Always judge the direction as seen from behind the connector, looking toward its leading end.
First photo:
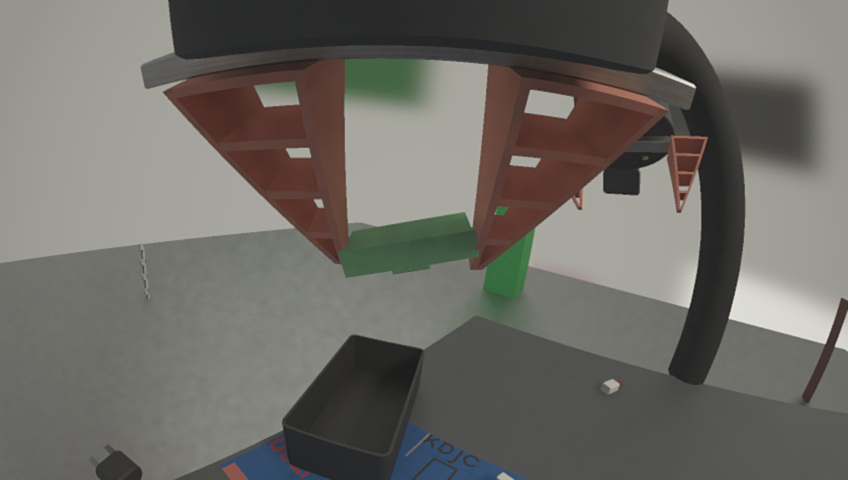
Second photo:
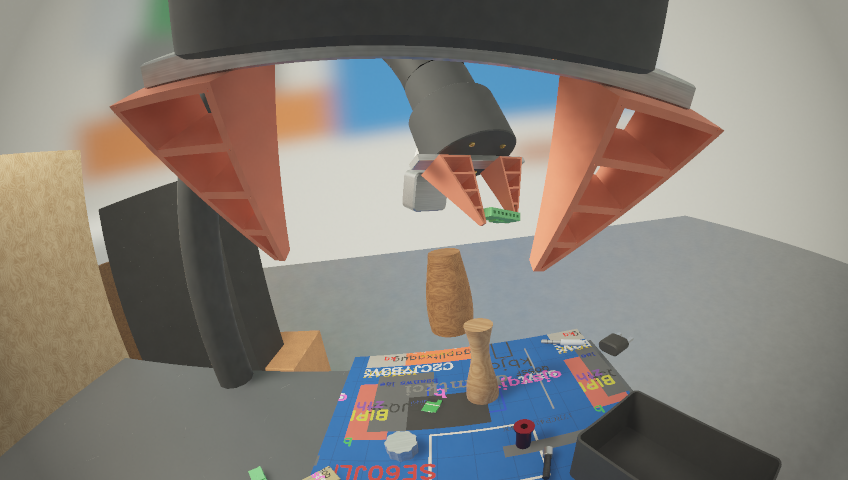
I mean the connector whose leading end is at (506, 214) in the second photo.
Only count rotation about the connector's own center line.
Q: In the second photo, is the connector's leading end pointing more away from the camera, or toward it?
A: toward

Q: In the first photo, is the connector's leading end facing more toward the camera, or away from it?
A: away

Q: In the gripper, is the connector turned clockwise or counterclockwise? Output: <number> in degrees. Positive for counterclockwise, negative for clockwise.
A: 13

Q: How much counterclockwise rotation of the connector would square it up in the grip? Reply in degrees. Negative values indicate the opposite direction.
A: -13
